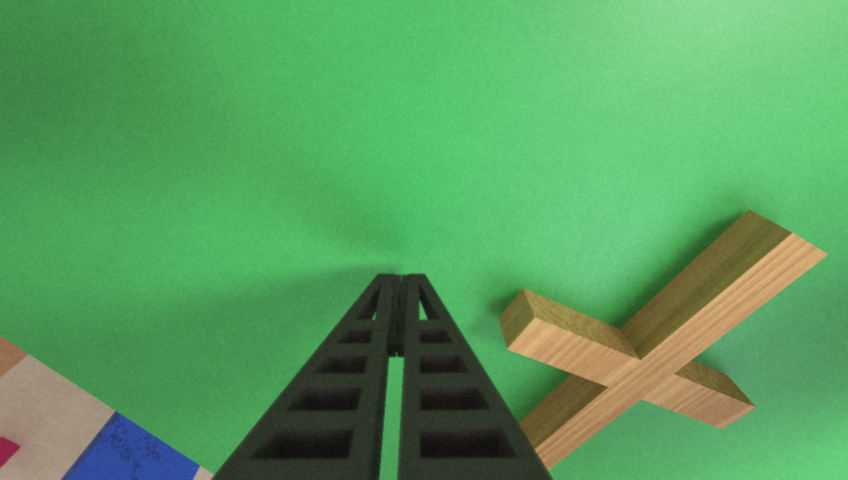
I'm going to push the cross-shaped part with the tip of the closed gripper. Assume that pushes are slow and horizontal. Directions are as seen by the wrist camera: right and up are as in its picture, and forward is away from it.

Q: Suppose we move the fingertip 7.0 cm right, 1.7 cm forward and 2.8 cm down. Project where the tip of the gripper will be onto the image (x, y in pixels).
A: (598, 351)

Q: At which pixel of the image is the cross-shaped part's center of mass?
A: (630, 363)

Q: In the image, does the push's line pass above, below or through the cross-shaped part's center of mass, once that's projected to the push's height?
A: Through it

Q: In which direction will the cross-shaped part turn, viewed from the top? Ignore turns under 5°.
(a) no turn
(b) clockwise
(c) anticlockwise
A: a

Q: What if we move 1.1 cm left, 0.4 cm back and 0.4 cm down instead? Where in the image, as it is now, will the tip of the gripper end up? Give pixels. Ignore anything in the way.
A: (364, 294)

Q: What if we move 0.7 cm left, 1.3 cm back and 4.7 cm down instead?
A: (374, 458)
